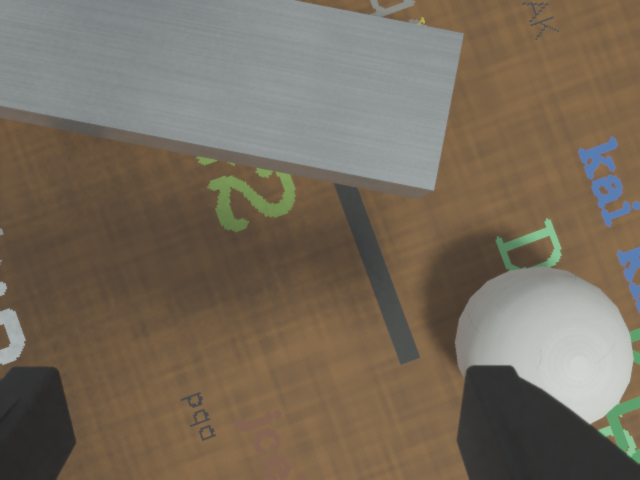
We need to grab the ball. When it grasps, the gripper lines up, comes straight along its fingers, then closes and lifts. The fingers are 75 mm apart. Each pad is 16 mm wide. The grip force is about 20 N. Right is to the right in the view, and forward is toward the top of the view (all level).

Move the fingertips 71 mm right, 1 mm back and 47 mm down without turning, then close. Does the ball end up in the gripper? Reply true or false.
true

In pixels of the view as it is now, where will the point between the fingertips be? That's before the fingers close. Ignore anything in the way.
[535, 360]

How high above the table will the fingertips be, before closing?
21 mm

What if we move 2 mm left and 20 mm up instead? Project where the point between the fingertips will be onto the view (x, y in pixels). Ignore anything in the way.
[240, 442]

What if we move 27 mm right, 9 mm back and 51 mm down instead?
[376, 384]
